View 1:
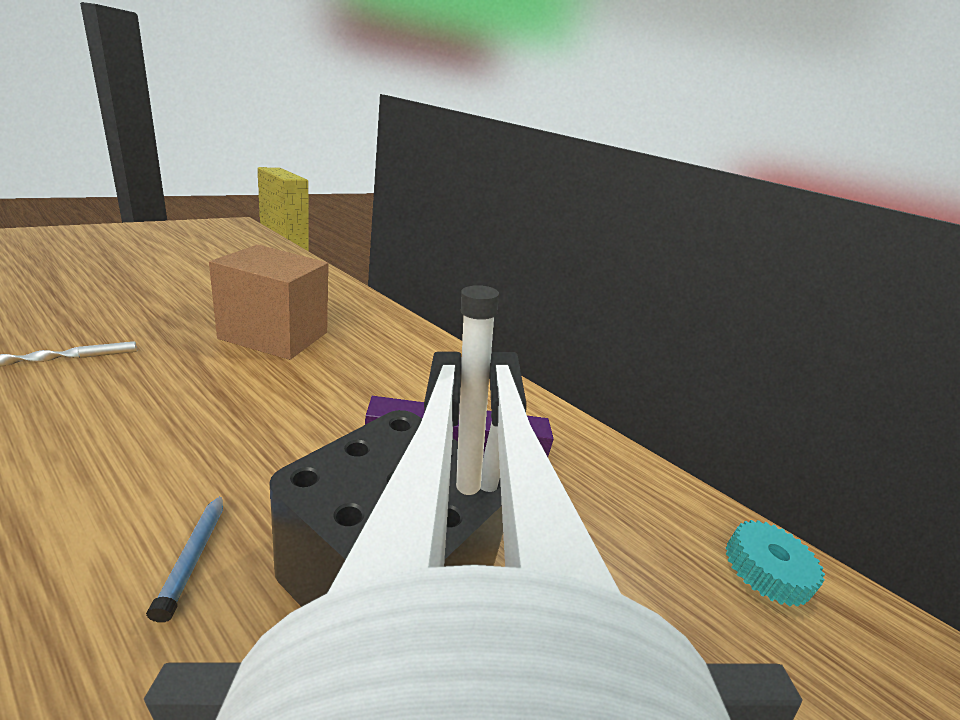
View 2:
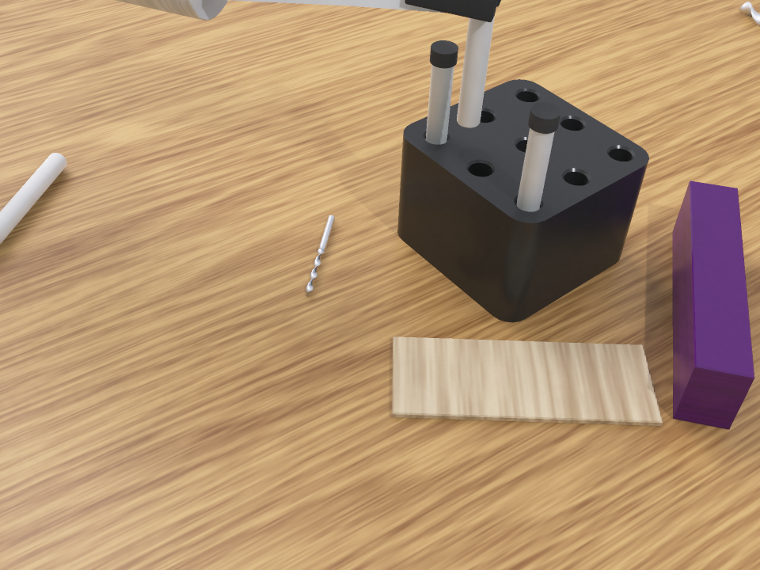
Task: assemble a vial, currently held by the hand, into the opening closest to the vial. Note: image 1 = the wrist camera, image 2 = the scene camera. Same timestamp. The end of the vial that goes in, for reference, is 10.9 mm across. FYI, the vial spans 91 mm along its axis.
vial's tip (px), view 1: [468, 486]
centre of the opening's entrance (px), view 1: [448, 515]
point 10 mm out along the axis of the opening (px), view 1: [451, 501]
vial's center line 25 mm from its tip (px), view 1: [471, 442]
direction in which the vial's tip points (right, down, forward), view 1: [-0.05, 0.87, 0.49]
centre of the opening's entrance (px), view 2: [480, 168]
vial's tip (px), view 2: [468, 122]
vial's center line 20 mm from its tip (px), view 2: [473, 83]
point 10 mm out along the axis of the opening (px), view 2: [483, 151]
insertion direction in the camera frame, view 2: [-0.03, 0.72, 0.70]
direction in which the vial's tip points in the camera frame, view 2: [-0.06, 0.79, 0.61]
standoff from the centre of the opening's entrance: 28.2 mm
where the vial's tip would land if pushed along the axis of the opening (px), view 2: [462, 171]
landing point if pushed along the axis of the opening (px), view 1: [458, 530]

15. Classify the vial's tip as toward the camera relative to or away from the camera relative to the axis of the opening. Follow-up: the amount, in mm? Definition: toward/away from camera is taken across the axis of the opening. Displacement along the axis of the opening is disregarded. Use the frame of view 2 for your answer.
4.4 mm toward

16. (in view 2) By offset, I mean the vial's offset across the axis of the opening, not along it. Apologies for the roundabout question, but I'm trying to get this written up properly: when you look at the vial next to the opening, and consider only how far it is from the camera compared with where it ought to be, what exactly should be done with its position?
Move it farther from the camera

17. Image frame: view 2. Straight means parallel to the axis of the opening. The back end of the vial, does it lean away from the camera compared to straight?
Yes

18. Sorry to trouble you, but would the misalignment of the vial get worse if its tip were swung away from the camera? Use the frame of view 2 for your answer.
No

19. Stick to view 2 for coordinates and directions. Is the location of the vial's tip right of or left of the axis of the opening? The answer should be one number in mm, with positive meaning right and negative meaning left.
-8.7

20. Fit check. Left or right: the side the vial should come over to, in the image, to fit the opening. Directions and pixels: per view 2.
Right

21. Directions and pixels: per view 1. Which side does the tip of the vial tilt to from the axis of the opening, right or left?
right
